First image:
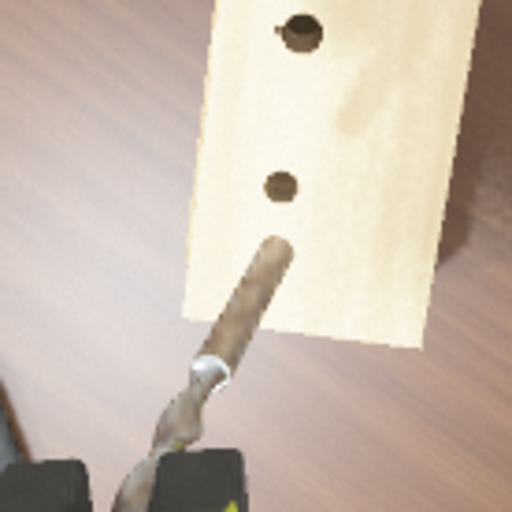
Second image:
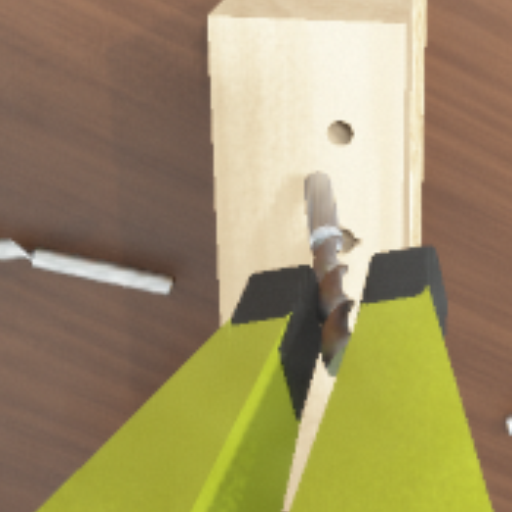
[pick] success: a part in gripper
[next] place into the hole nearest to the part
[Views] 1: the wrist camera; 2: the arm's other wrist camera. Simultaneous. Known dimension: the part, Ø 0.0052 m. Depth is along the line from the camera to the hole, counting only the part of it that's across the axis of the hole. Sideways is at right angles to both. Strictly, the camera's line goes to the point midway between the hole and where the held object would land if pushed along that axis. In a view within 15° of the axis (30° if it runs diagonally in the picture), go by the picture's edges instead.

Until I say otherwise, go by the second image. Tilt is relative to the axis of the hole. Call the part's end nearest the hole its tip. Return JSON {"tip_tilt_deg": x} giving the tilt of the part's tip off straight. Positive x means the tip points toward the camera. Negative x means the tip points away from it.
{"tip_tilt_deg": -13.1}

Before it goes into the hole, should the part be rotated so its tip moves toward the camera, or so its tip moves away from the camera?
It should be rotated so its tip moves toward the camera.

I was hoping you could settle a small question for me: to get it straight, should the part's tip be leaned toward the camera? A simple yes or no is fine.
Yes

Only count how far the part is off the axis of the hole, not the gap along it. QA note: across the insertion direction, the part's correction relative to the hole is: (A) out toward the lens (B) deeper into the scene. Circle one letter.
B

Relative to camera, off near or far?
Near

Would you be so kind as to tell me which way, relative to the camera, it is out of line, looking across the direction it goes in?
Toward the camera

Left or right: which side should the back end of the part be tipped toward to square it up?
Left

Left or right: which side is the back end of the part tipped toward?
Right
